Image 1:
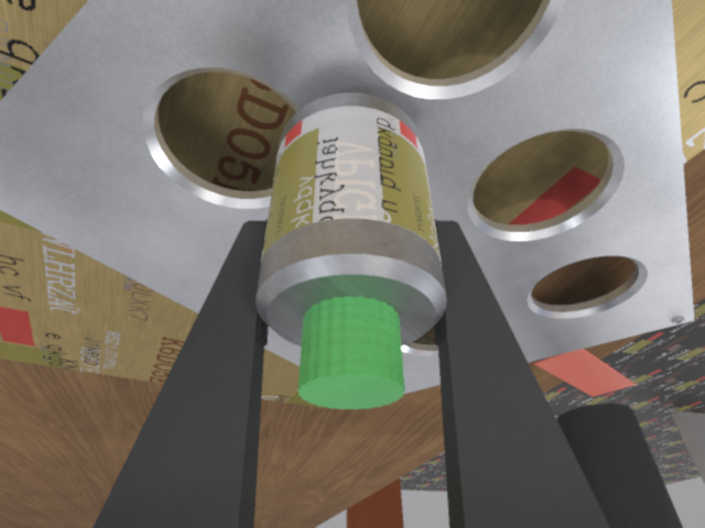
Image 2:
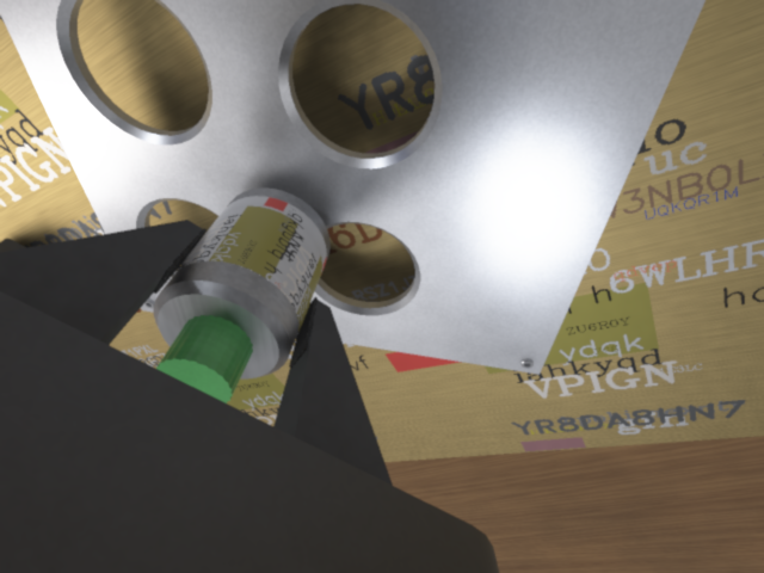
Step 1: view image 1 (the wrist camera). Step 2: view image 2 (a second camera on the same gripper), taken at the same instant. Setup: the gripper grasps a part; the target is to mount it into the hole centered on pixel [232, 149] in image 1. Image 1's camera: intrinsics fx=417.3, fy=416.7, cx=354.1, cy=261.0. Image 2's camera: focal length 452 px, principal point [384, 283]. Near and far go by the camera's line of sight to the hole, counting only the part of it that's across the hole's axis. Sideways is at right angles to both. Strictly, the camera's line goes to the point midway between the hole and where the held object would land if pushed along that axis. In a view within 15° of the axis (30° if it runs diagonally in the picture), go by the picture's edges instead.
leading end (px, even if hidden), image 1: [350, 151]
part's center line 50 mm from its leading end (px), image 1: [351, 364]
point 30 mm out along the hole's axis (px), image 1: [206, 248]
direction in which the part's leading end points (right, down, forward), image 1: [-0.01, -0.81, 0.59]
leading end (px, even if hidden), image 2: [279, 232]
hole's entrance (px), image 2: [359, 272]
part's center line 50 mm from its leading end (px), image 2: [203, 367]
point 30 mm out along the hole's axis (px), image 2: [335, 346]
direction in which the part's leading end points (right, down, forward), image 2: [0.14, -0.65, 0.75]
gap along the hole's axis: 3.3 mm
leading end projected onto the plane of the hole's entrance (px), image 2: [282, 226]
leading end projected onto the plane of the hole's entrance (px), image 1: [350, 142]
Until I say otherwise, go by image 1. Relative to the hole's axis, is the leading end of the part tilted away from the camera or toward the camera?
toward
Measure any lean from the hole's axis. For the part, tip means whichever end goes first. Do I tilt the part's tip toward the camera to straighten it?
No.
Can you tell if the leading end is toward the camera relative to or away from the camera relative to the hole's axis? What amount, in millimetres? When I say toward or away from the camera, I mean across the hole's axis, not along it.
toward, 7.3 mm
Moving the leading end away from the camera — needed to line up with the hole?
yes
